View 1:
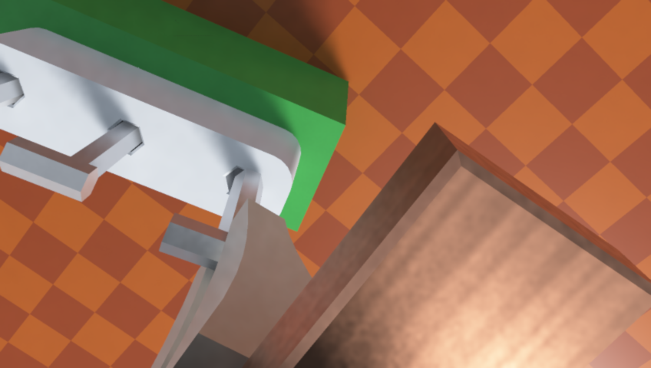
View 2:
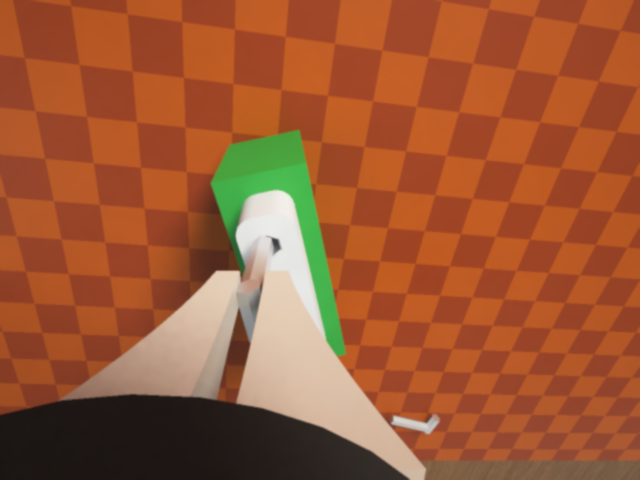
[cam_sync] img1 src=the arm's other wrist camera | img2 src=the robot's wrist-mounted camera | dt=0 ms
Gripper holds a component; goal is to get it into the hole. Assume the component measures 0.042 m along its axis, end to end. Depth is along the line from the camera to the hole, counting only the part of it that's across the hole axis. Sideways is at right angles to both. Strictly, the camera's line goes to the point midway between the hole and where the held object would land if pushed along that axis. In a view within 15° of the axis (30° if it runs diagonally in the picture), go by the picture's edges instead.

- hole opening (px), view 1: (240, 183)
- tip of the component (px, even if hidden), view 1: (249, 181)
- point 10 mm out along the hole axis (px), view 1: (232, 198)
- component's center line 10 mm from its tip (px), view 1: (245, 197)
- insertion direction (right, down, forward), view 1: [0.06, -0.38, 0.92]
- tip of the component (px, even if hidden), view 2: (263, 244)
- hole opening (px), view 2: (269, 247)
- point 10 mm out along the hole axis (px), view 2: (268, 260)
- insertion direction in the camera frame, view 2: [-0.08, -0.46, 0.88]
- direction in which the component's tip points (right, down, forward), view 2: [-0.04, -0.39, 0.92]
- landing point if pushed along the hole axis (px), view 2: (263, 243)
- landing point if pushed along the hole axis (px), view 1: (249, 180)
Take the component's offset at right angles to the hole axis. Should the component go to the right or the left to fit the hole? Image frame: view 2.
It should go to the right.
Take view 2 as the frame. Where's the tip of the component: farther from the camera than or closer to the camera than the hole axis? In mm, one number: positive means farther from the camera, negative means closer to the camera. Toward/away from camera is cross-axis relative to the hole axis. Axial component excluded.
-1.4
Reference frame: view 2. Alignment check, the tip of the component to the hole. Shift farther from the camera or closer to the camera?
farther
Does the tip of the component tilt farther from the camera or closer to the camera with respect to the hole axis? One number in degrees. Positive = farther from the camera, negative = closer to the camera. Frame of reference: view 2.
4
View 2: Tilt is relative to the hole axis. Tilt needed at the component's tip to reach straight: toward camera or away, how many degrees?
Toward, 4°
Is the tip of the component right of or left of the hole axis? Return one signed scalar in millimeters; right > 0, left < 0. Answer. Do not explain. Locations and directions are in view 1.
1.9
